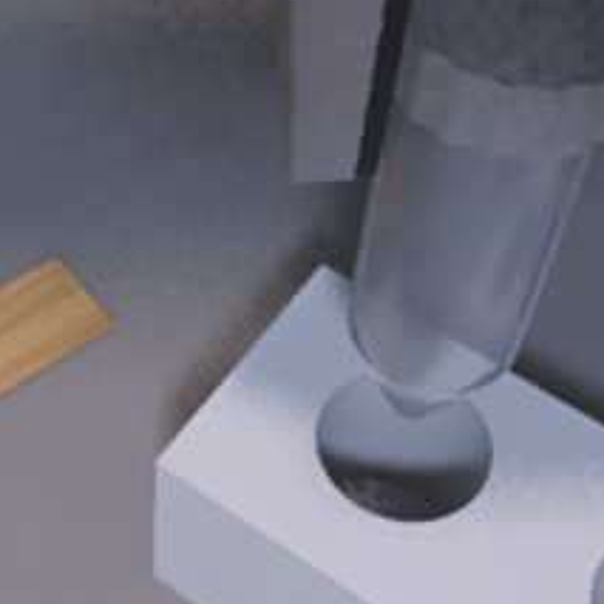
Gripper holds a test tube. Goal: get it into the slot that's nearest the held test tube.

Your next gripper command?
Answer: It's lined up and straight, so push it straight in.
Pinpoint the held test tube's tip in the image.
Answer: [410, 402]
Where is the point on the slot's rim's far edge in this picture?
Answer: [423, 372]
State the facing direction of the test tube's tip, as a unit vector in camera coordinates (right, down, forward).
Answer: [0.00, 0.60, 0.80]
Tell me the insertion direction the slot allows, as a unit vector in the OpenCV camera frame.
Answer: [0.01, 0.60, 0.80]
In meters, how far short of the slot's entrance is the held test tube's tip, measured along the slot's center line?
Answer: 0.0112 m
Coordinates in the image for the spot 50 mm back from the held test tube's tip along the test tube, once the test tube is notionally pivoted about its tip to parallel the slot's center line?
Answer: [478, 161]
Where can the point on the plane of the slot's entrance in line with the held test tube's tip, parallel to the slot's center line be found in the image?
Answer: [399, 443]
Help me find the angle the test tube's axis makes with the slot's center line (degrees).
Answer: 0.1 degrees
